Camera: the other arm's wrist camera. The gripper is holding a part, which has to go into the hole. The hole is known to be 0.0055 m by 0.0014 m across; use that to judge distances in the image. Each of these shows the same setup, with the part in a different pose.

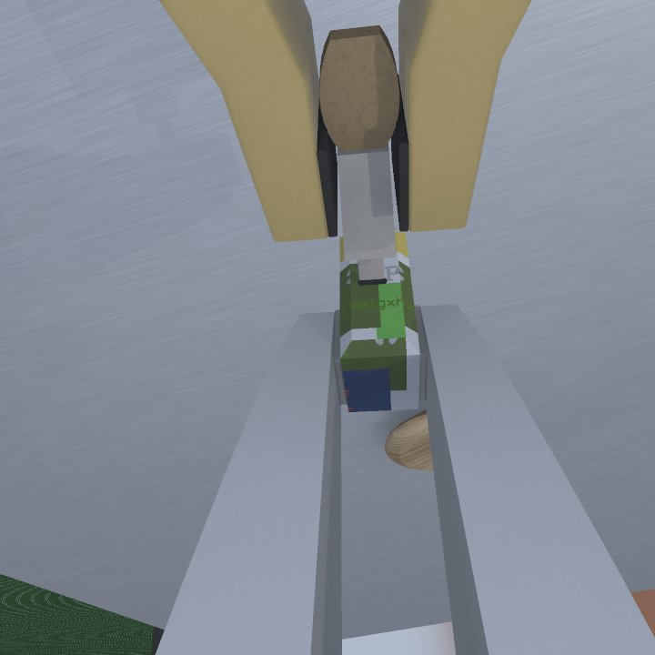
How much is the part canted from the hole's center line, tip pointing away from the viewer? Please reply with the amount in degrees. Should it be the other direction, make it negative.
0
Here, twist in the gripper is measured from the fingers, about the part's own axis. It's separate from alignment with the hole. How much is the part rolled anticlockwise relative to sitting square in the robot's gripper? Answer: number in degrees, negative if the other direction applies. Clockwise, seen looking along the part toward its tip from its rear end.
0
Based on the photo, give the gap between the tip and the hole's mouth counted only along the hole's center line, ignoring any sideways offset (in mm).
1.0

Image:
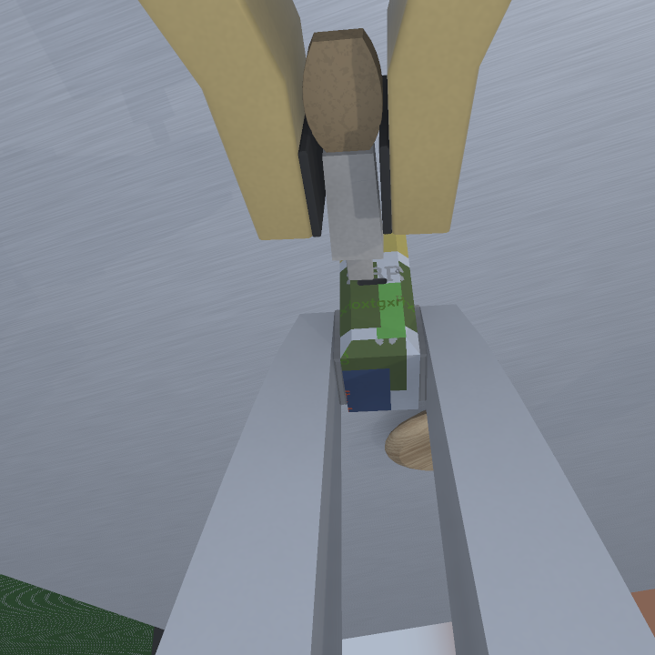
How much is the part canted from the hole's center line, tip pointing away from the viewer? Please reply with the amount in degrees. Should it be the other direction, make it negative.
0
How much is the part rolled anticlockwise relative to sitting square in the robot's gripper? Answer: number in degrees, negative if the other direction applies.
0
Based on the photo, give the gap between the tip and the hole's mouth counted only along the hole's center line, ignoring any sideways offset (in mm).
0.9

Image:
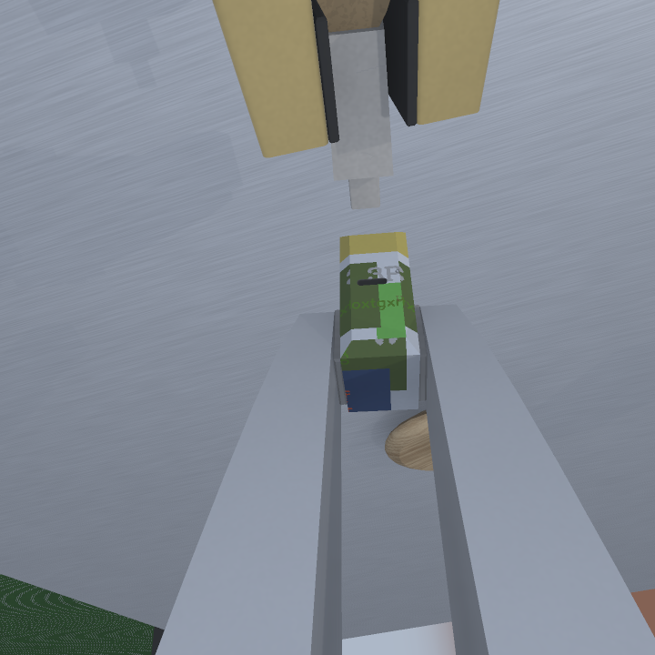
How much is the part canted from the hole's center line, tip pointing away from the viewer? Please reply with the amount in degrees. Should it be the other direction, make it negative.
0
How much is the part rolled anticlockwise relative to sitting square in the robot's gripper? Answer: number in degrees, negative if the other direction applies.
-13
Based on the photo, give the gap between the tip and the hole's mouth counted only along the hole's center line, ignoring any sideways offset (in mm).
18.0

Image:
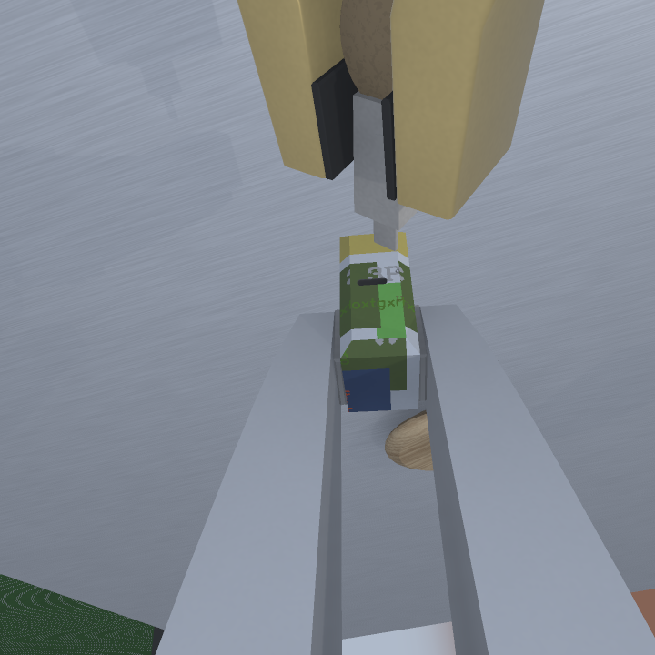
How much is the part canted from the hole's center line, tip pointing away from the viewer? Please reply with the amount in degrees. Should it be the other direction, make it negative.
0
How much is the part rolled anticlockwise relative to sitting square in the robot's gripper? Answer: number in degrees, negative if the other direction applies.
-2
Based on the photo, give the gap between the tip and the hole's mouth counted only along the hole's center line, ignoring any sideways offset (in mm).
7.8

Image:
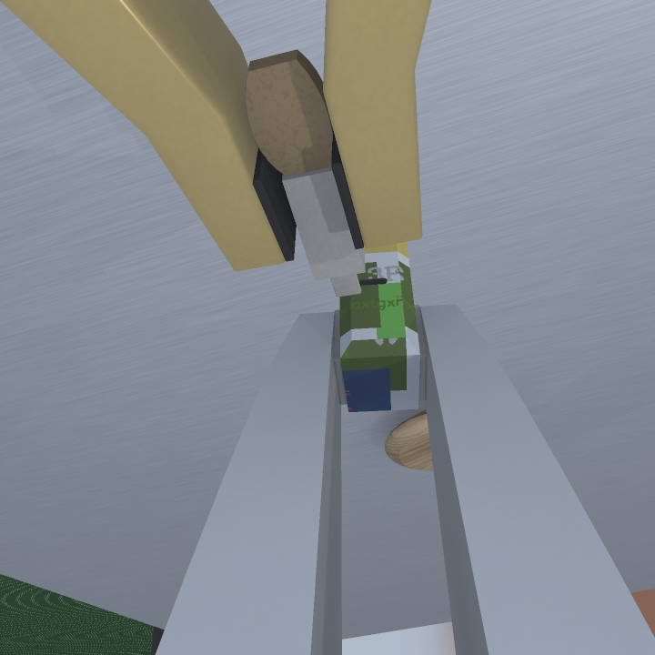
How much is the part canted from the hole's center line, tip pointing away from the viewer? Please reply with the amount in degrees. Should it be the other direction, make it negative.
0
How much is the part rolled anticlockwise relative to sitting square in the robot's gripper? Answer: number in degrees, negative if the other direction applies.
0
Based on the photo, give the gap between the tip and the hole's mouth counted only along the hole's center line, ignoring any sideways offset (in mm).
0.5

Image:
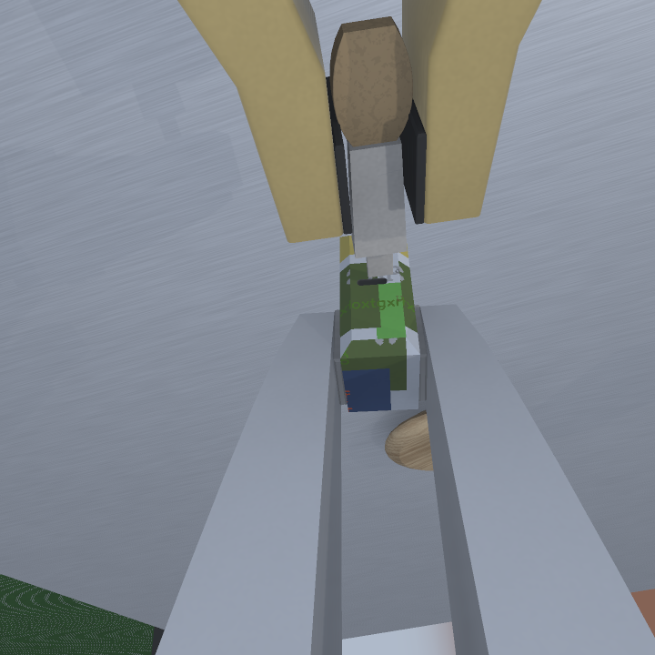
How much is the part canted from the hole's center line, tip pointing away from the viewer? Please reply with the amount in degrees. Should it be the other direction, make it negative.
0
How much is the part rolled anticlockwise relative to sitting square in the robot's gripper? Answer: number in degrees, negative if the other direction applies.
0
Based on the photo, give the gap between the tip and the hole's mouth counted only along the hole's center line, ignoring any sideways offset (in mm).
1.8

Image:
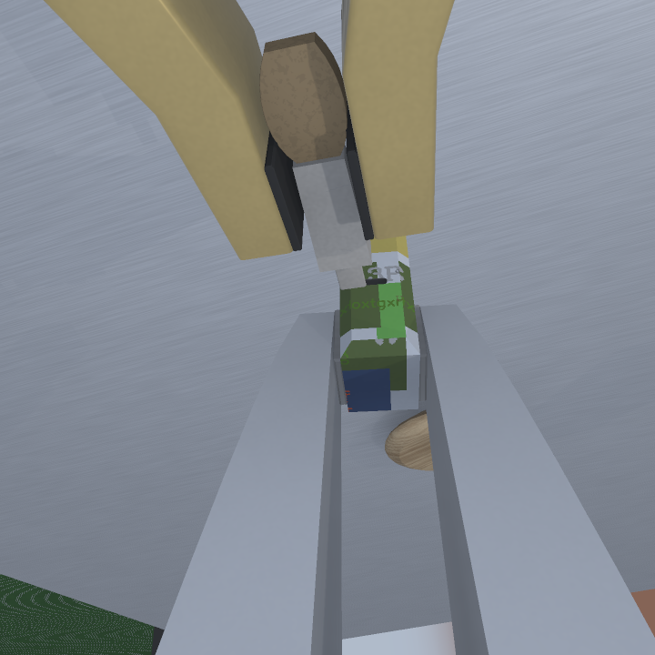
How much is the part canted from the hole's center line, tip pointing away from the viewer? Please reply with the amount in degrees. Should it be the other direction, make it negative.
0
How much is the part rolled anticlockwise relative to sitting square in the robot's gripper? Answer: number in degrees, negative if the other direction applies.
0
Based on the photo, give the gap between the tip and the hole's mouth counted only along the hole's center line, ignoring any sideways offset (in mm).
2.3

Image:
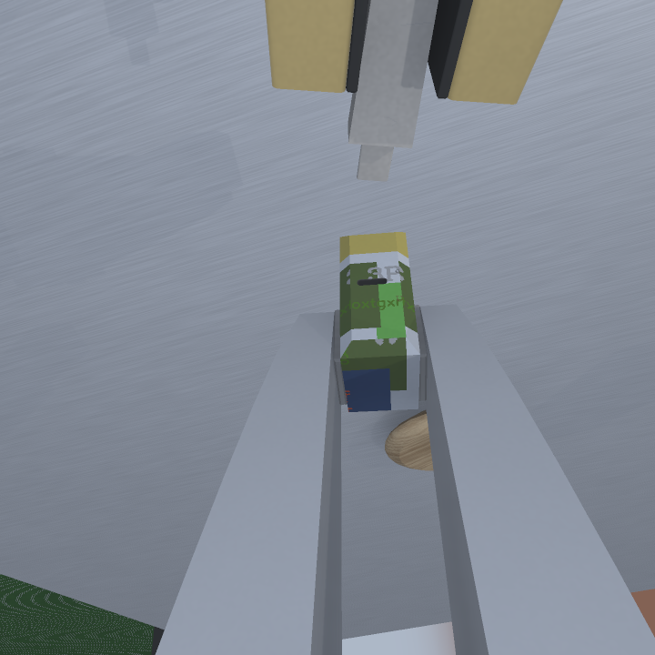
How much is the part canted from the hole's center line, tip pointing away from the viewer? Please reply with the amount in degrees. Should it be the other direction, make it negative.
+1
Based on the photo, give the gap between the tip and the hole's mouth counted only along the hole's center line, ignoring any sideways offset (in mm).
24.4
